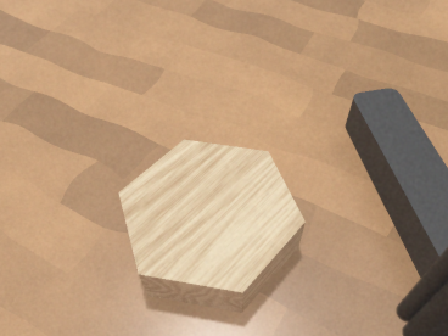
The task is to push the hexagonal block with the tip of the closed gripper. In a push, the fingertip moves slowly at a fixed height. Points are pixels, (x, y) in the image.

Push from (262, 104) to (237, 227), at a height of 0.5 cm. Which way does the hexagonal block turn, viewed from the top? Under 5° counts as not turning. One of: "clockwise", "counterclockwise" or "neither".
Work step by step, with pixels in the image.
In the image, it goes mostly down.
The center of mass is at (210, 220). Projected to the push's height, it's at (211, 226).
The push's line passes right of the center of mass.
Pushing down, right of the center of mass, turns it clockwise.
Answer: clockwise
